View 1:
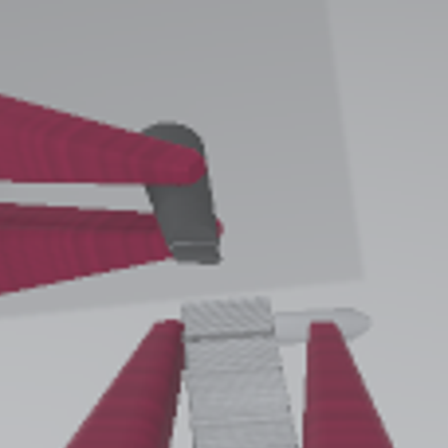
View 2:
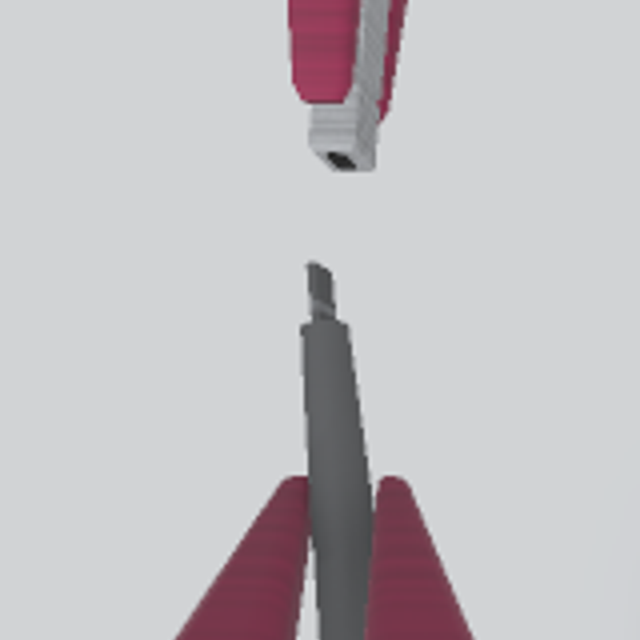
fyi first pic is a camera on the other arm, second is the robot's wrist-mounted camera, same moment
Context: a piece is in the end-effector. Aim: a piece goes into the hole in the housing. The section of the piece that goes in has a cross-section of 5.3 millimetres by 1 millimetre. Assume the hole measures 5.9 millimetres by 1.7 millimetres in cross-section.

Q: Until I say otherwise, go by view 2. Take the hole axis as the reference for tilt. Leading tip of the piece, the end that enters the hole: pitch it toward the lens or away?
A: Toward the lens
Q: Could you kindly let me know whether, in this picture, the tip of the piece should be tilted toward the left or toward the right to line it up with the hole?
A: The tip should be tilted toward the right.
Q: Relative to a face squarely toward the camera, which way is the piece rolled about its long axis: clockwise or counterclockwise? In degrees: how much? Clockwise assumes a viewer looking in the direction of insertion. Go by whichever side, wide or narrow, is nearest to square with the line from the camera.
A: Hard to tell from this view: somewhere between 5.0° counterclockwise and 42.0° counterclockwise. A closer look or another angle would help.
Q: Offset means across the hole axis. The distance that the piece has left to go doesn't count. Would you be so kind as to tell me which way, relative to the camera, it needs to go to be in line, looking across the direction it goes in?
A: Away from the camera
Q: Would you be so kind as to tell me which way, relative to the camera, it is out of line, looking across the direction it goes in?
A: Toward the camera
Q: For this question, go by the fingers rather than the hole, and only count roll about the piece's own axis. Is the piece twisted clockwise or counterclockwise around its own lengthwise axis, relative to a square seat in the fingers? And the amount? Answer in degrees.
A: Counterclockwise, 17.1°
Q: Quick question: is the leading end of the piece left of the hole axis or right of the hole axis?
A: Left
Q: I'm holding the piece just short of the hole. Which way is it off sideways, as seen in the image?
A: Left.
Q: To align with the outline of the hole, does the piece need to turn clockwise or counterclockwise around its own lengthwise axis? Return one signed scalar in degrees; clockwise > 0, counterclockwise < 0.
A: 6.5
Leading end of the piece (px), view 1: x=198, y=259
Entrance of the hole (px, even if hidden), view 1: x=225, y=317
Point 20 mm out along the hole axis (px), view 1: x=212, y=230
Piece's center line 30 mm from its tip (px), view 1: x=179, y=190
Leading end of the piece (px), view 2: x=319, y=267
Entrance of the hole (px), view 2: x=341, y=161
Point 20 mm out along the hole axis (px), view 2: x=325, y=351
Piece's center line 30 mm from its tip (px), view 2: x=348, y=563
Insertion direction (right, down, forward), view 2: [0.06, -0.99, 0.12]
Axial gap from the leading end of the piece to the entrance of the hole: 12 mm
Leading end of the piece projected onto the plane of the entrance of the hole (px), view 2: x=329, y=155
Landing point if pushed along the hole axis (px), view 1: x=204, y=313
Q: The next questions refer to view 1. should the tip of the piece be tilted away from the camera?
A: yes
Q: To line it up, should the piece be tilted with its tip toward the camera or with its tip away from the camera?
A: Tilt it 10.6° with its tip away from the camera.
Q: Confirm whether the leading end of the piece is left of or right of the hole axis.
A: Left
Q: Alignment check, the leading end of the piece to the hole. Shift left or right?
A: Right
